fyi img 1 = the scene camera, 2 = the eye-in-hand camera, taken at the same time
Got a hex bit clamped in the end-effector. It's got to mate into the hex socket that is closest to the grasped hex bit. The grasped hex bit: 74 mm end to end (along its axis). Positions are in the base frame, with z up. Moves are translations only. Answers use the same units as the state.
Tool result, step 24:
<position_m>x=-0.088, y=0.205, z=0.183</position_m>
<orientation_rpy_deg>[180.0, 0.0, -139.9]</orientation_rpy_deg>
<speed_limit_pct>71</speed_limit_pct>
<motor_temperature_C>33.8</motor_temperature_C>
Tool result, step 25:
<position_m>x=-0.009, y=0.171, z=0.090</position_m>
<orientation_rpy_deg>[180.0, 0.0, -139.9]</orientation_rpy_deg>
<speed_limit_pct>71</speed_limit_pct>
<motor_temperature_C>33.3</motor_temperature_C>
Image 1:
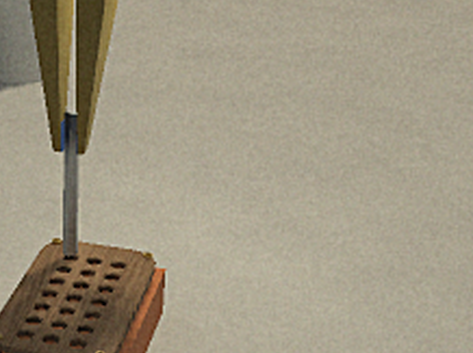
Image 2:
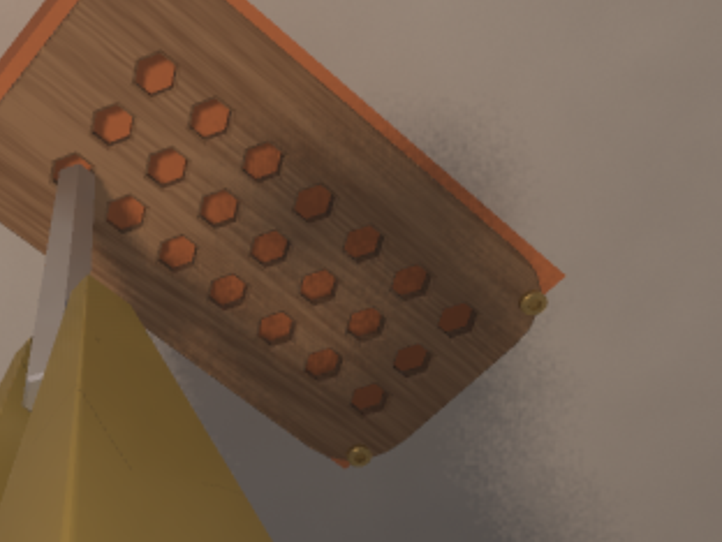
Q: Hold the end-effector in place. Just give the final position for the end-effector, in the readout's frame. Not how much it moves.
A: x=-0.009, y=0.171, z=0.090
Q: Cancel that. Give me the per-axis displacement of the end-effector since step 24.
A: x=0.079, y=-0.034, z=-0.093
